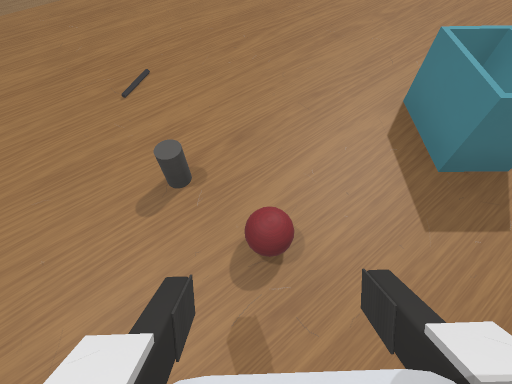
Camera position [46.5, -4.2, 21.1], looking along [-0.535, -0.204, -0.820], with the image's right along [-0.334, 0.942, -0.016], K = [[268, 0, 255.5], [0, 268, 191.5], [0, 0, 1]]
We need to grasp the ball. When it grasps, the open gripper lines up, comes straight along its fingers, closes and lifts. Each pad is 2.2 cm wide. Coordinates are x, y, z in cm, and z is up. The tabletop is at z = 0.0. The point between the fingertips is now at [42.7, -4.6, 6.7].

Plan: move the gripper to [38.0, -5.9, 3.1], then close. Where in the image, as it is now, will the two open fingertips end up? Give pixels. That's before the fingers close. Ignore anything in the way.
[216, 238] and [335, 234]

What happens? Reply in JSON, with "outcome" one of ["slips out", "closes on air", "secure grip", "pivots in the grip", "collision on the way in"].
{"outcome": "slips out"}

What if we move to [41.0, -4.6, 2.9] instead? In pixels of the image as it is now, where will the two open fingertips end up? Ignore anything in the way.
[217, 283] and [347, 279]
